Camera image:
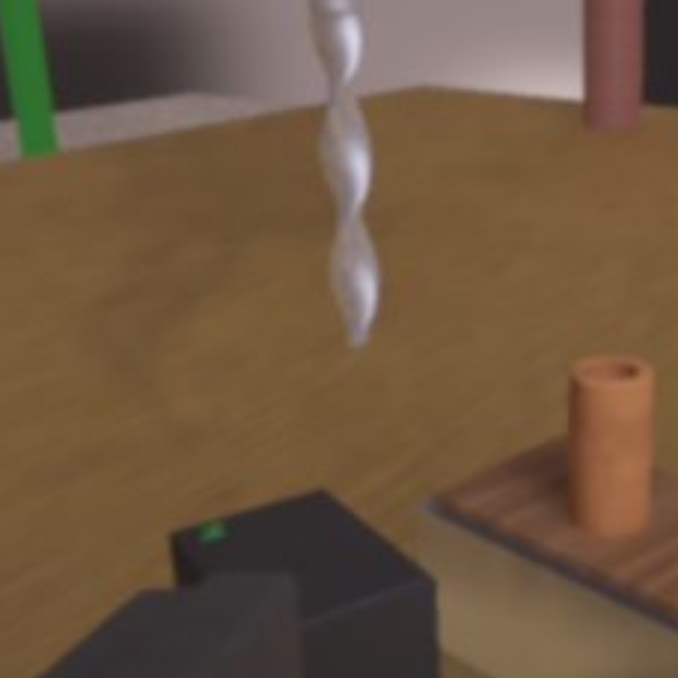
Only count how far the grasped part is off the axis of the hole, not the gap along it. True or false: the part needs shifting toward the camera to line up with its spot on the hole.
False

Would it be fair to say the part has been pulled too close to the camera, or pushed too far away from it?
pulled

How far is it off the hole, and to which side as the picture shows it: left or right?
39.3 mm to the left

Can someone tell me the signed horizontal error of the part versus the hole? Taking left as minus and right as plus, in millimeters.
-39.3 mm
